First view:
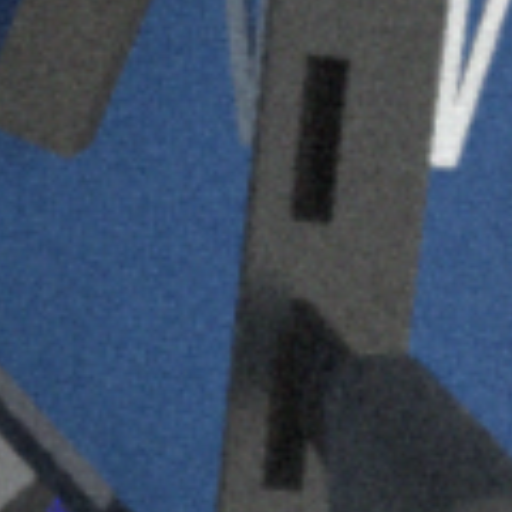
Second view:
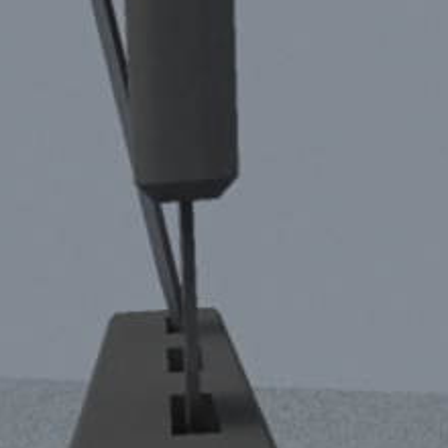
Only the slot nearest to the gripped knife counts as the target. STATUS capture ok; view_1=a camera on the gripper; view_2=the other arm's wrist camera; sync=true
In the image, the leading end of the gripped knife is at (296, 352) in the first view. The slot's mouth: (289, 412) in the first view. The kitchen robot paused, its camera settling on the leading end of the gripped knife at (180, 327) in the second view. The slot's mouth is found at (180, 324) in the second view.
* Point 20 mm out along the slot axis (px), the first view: (278, 444)
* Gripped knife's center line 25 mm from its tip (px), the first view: (326, 396)
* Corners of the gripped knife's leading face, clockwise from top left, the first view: (292, 298), (297, 297), (301, 407), (295, 407)
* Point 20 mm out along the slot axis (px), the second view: (175, 206)
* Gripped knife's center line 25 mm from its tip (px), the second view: (144, 178)
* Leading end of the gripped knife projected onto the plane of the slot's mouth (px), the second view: (180, 330)
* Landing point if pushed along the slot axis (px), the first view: (297, 352)
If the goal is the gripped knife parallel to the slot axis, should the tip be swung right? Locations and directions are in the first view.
Yes
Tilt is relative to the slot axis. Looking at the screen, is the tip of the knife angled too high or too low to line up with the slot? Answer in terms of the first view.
Too high
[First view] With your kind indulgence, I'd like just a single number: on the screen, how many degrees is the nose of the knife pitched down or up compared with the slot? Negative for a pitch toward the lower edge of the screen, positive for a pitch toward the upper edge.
+2°
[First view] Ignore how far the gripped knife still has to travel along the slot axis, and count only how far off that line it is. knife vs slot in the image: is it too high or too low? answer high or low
high
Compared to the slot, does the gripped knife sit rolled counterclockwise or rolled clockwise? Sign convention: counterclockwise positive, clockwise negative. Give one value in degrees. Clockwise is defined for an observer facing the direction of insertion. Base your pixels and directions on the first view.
8
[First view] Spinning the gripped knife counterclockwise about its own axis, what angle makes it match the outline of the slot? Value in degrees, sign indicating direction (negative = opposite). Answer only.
-8
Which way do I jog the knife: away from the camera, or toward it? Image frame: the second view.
away
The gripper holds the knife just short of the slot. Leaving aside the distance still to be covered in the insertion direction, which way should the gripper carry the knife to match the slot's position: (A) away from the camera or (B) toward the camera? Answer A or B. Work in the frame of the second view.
A
